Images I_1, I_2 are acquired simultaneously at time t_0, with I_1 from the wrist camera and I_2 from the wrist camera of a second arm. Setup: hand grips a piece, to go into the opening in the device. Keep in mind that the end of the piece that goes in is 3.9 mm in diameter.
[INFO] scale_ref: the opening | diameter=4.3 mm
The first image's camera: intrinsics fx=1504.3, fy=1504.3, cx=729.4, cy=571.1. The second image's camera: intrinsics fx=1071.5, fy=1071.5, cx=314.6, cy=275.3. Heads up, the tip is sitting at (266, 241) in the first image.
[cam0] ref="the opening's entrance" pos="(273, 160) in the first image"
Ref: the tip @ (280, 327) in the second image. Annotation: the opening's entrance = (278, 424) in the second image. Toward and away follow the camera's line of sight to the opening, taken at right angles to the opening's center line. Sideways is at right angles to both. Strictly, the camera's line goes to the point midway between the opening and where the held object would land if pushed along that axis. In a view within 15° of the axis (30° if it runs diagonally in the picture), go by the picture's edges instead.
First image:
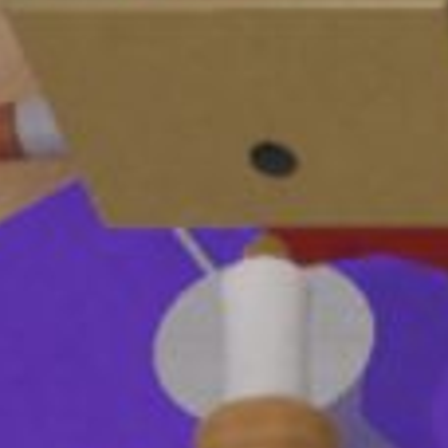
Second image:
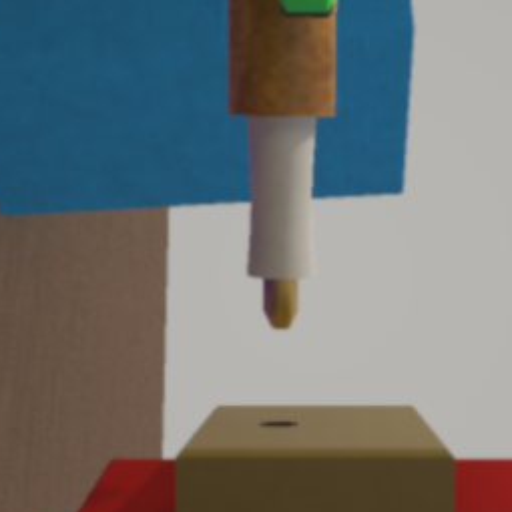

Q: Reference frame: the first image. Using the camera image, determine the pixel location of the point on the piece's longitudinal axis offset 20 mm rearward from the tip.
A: (268, 411)
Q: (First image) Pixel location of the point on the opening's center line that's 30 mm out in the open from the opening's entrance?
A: (219, 409)
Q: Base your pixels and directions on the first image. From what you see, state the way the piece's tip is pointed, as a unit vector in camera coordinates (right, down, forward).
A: [-0.18, -0.82, 0.54]
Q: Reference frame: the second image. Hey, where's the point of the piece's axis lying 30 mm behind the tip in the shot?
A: (281, 51)
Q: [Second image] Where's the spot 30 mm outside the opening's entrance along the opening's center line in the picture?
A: (278, 156)
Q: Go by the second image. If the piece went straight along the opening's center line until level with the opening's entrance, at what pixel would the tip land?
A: (280, 425)
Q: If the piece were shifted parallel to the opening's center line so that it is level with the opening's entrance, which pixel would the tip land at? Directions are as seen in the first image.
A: (284, 158)
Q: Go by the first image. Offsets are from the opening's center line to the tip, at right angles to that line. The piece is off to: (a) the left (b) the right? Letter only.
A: b
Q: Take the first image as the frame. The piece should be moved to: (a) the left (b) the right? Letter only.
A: a
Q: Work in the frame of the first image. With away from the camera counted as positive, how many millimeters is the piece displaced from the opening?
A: -0.7 mm
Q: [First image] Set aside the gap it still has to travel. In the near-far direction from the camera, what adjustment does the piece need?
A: Move it farther from the camera.
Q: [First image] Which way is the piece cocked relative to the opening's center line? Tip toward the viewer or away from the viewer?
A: away
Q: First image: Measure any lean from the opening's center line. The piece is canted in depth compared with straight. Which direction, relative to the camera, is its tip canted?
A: Away from the camera
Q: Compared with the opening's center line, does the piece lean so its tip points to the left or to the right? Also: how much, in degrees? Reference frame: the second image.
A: left, 0.2°
